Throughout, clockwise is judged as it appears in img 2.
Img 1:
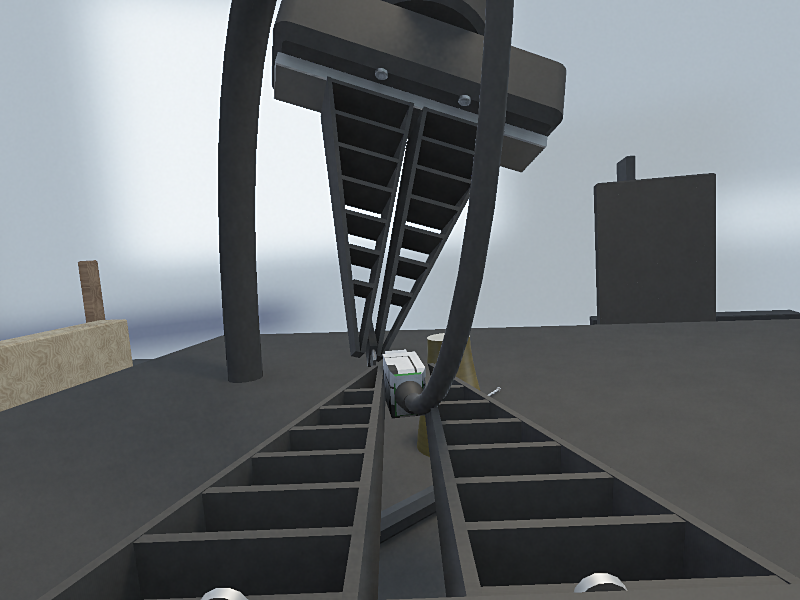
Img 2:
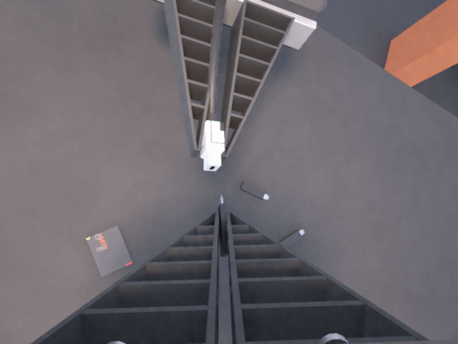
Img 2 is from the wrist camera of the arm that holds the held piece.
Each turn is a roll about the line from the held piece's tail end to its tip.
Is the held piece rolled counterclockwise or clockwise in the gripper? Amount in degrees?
Clockwise, 9.6°

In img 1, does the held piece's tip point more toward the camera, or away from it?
Toward
